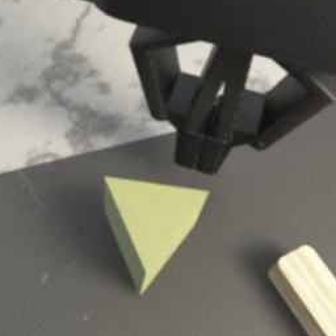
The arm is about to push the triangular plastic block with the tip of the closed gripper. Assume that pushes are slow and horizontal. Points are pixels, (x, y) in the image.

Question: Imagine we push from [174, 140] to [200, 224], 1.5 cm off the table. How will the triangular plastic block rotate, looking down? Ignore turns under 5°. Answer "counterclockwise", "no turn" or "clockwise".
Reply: clockwise

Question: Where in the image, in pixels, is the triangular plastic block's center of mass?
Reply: [149, 228]

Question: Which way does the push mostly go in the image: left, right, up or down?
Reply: down
